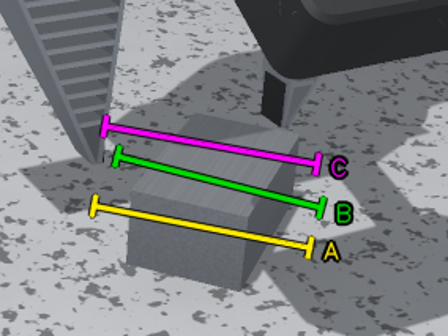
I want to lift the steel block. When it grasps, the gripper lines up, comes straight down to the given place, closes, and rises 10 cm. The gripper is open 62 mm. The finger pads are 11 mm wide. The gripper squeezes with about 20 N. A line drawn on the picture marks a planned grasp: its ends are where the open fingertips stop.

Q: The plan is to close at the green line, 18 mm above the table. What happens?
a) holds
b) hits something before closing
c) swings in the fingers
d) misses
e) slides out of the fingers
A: a
